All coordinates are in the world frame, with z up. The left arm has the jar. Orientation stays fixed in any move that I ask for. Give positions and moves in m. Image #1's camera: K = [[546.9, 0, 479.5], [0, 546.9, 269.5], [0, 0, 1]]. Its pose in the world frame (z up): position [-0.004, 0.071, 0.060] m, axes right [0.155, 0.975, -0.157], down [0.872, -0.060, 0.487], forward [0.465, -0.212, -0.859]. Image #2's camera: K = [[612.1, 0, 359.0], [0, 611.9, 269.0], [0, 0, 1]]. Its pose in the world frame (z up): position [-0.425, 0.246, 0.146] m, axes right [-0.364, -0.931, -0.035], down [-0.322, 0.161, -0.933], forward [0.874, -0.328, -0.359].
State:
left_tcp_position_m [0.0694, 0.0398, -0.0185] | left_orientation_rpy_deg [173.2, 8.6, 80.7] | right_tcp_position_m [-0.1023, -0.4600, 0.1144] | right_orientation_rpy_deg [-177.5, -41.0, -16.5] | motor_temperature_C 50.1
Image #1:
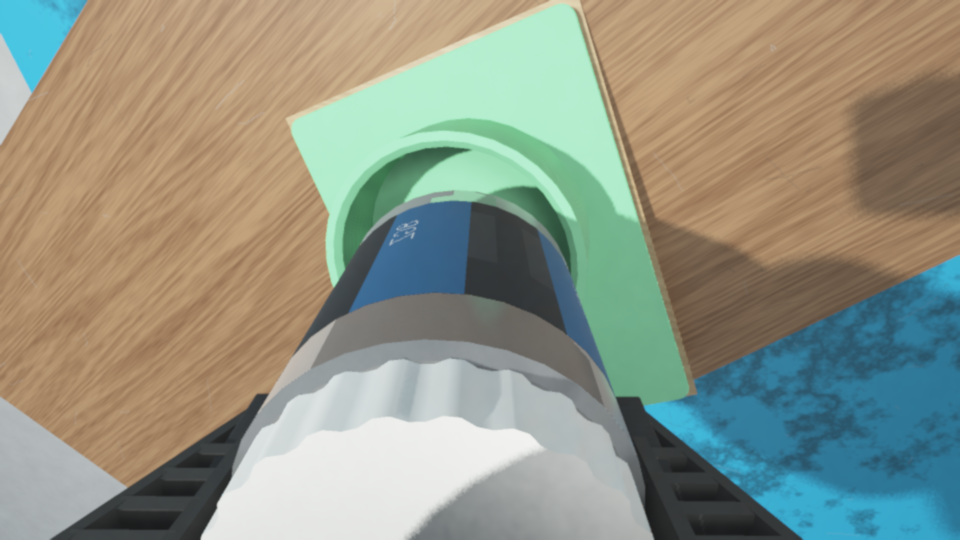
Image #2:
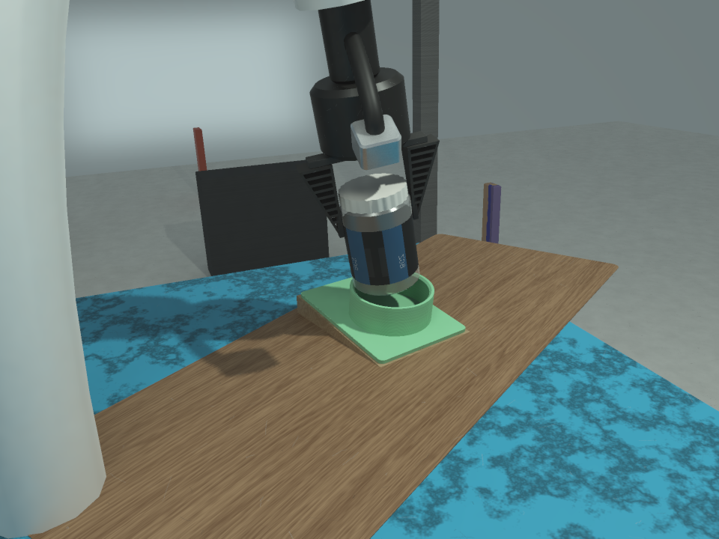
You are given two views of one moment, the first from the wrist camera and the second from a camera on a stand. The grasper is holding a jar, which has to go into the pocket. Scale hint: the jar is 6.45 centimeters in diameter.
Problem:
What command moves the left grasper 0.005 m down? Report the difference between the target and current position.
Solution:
[0.0000, 0.0000, -0.0050]
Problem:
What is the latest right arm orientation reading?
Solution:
[-177.5, -41.0, -16.5]
